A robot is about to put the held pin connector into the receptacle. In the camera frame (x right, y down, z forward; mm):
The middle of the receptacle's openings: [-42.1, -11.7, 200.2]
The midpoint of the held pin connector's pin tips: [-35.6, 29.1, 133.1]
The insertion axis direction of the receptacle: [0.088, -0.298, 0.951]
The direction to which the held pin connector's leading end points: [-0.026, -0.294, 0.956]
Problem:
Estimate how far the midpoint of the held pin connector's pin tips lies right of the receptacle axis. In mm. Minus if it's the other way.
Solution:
13.2

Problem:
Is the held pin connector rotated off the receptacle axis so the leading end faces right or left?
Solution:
left

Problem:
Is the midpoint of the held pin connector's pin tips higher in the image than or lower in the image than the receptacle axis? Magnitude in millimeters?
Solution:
lower, 18.9 mm
